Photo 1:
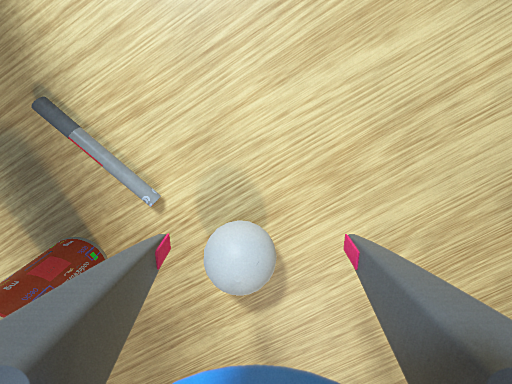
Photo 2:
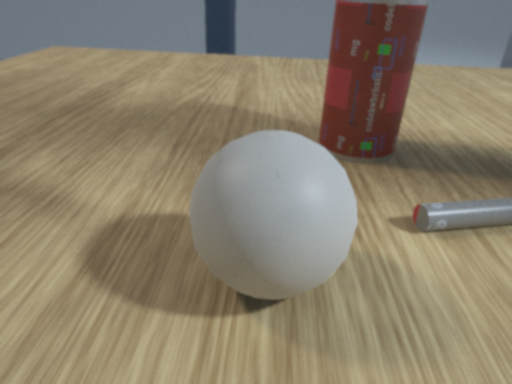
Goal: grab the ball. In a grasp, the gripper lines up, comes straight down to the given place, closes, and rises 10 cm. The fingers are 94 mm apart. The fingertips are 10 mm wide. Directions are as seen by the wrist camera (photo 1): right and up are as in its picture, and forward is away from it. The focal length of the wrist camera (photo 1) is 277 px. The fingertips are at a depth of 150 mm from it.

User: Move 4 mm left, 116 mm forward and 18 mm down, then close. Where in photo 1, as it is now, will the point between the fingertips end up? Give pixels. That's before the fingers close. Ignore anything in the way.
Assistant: [252, 238]

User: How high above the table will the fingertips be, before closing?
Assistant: 42 mm

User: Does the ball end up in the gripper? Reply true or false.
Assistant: false
